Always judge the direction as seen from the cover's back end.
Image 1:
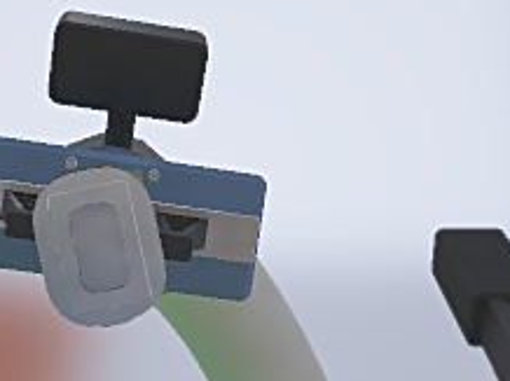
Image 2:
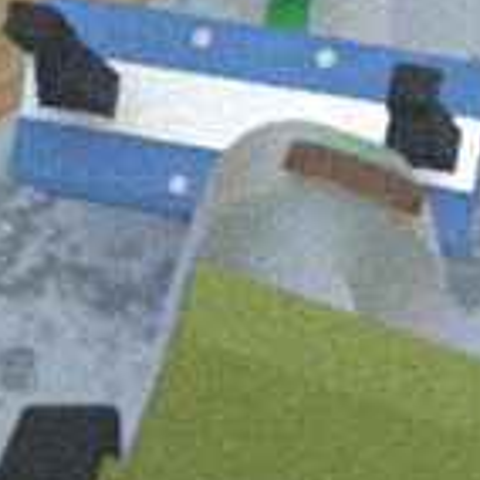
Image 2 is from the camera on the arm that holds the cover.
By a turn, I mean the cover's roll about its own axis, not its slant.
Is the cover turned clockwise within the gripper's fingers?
yes
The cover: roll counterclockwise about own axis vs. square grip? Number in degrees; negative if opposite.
-21
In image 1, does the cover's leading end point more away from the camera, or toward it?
toward
